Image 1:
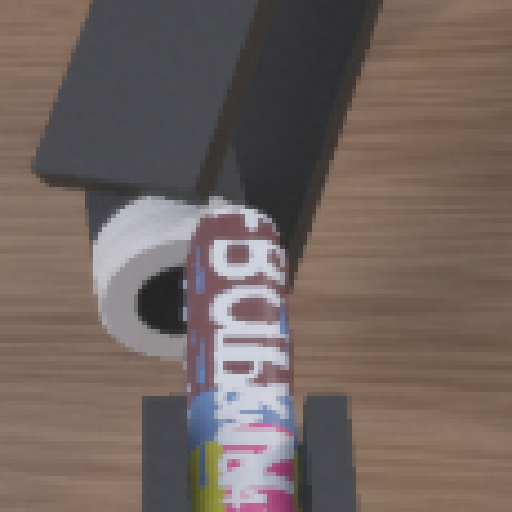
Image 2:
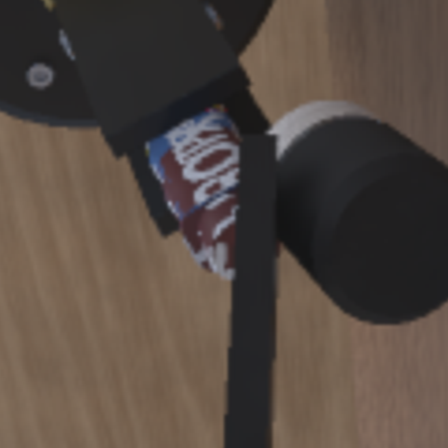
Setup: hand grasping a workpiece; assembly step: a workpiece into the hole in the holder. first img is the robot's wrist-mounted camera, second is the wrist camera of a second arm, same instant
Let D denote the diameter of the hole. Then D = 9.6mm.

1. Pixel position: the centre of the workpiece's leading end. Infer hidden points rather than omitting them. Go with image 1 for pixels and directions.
(234,237)
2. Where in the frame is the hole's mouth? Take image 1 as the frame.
(182,300)
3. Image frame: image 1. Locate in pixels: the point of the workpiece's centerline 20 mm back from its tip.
(239,401)
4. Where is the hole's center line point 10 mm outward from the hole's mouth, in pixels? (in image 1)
(195,370)
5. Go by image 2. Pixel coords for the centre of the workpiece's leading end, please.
(246,250)
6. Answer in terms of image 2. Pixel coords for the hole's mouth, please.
(325,174)
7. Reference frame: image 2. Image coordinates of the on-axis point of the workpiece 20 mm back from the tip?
(209,176)
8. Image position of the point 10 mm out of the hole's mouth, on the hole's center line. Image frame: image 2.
(299,151)
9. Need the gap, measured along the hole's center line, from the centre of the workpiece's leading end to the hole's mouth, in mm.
3.8
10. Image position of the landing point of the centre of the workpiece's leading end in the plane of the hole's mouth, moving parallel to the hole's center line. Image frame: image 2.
(255,261)
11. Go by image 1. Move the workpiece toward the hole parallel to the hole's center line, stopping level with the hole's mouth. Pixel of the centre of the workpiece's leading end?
(228,211)
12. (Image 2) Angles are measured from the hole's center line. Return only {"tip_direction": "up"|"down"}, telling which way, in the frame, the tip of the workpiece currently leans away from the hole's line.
{"tip_direction": "down"}
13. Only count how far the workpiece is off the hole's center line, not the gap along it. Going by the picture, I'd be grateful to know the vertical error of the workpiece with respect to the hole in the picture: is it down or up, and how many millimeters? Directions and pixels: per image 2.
Down, 9.1 mm
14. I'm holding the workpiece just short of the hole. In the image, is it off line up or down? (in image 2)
down
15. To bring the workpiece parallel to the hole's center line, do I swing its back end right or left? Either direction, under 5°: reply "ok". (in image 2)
ok
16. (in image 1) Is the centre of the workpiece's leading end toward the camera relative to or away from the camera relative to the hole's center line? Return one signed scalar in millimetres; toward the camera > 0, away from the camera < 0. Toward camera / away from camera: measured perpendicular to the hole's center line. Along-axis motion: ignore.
10.4
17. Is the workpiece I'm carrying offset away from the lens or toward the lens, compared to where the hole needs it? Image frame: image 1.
It's offset toward the lens.
